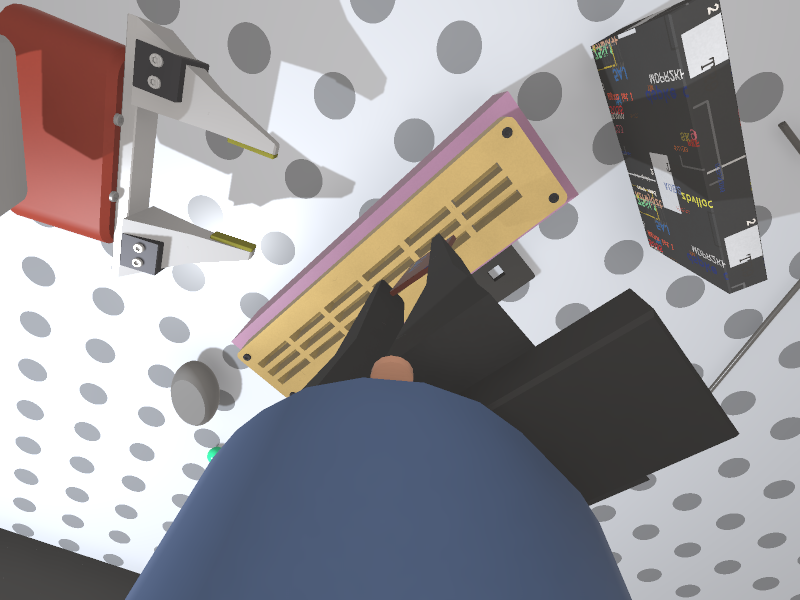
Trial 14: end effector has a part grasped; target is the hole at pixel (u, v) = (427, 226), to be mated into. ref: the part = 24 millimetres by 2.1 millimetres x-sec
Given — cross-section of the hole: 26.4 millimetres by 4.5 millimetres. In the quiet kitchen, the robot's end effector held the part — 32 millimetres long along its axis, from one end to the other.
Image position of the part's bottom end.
(433, 251)

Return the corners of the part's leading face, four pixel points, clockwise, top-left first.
(411, 264), (453, 234), (456, 238), (414, 267)

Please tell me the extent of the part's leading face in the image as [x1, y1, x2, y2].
[411, 234, 456, 267]

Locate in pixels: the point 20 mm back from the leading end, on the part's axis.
(422, 267)

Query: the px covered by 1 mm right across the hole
2.0

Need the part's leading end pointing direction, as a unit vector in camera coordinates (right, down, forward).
[0.30, -0.42, 0.86]

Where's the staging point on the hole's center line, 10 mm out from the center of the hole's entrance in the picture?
(426, 232)

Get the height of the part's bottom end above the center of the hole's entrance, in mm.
24.2

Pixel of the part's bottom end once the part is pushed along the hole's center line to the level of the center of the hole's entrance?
(432, 235)

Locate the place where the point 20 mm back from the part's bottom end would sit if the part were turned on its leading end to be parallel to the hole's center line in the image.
(434, 268)

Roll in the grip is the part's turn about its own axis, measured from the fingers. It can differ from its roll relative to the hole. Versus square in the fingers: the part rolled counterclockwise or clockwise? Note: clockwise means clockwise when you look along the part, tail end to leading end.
clockwise

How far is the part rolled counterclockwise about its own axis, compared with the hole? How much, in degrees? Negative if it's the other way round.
-1

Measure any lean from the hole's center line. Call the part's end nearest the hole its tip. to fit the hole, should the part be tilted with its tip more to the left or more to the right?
left

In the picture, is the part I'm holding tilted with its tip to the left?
No

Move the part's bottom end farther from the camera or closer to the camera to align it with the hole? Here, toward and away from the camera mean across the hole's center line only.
closer
